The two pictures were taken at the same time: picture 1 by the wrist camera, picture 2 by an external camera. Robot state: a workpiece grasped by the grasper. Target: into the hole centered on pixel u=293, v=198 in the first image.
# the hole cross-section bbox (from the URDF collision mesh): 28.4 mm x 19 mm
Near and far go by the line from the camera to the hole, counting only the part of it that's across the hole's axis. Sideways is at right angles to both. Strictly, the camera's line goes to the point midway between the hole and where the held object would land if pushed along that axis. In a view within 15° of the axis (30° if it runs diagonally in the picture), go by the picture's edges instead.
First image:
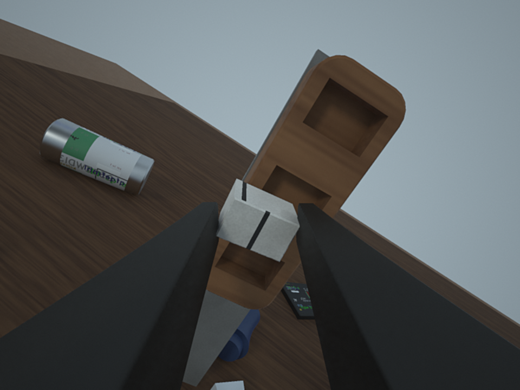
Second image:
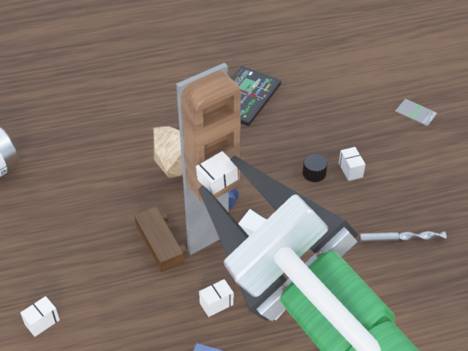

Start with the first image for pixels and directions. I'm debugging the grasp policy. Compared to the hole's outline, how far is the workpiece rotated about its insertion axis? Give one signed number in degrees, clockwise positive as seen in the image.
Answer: -3.7°
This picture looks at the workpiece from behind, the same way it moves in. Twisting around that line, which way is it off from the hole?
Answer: Counterclockwise.
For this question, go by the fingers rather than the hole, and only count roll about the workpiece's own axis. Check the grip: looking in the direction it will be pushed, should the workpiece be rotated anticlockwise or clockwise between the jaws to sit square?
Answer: It should be rotated anticlockwise between the jaws.
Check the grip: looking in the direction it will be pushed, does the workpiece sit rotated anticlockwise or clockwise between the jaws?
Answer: It sits rotated clockwise between the jaws.
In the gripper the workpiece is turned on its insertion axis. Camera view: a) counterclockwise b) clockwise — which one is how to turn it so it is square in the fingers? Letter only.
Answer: a
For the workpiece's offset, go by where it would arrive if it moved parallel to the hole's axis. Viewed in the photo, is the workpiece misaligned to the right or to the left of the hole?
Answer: Left
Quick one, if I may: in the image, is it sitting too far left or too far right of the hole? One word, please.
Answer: left
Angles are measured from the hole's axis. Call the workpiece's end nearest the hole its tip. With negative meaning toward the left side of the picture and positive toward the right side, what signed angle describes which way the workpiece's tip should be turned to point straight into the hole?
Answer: +1.9°
